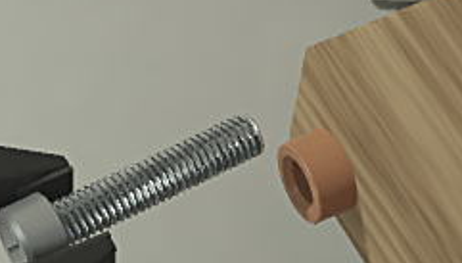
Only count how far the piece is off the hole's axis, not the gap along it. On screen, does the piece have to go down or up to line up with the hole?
Down
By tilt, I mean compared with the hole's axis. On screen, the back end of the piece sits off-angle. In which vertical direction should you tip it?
Up
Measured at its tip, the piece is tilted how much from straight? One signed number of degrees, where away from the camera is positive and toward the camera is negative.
+3°
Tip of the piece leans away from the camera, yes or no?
Yes
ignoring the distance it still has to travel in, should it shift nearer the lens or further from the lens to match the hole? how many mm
further from the lens, 6 mm
